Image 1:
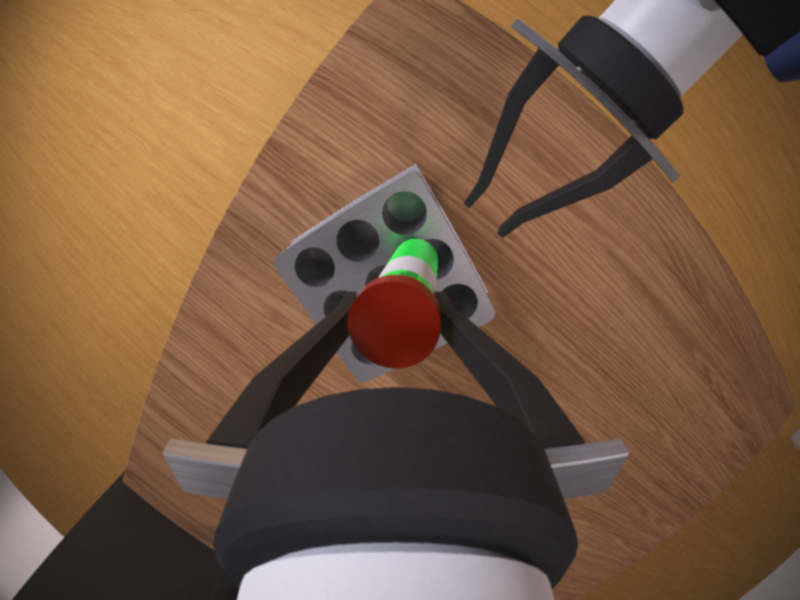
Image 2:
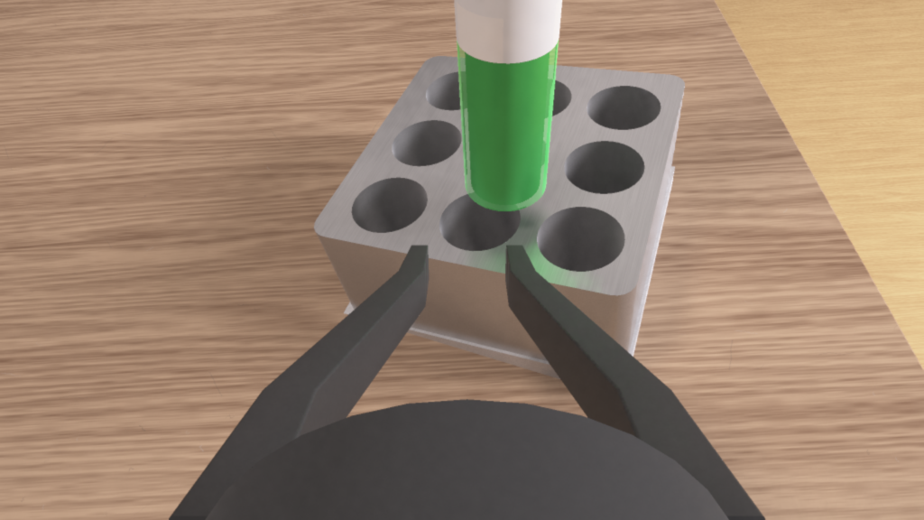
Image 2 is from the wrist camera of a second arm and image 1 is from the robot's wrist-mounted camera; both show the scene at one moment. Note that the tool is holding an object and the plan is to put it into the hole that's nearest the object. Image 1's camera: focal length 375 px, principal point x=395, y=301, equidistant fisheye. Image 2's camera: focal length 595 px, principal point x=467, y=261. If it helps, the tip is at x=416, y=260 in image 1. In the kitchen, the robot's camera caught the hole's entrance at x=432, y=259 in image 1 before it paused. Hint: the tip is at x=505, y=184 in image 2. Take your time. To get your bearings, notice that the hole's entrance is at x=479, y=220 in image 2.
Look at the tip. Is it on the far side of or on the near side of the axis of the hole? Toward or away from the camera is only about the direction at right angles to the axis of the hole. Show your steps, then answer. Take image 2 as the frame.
Image 2: tip at x=505, y=184, hole at x=479, y=220
Image 1: tip at x=416, y=260, hole at x=432, y=259
Let g be the gap along the axis, d the offset away from image 2's camera, and s the offset to the right in image 2
s ≈ 11.2 mm
In image 2 it looks 11.0 mm out along the axis: 0.7 g + 0.72 d - 0.03 s = 11.0
In image 1 it looks -10.7 mm across the axis (right is positive): -0.7 d - 0.72 s = -10.7
Solving: g = 12.3 mm, d = 3.8 mm
Answer: Far side
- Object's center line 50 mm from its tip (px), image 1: x=409, y=279
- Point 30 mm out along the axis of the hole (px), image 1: x=434, y=273
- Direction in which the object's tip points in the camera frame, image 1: [0.12, -0.32, 0.94]
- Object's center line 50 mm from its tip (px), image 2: x=507, y=59
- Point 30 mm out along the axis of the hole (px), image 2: x=468, y=158
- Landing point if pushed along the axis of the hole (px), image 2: x=508, y=208
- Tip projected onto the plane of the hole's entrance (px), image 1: x=415, y=255

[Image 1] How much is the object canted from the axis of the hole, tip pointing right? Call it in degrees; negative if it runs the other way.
4

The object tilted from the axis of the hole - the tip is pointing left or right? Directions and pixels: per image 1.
Right

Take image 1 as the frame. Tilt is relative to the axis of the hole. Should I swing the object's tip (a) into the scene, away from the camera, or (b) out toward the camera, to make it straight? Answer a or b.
b

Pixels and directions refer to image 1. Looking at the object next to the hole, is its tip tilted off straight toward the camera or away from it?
Its tip is tilted off away from the camera.

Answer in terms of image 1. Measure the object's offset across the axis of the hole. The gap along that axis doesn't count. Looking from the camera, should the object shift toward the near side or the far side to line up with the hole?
Far side
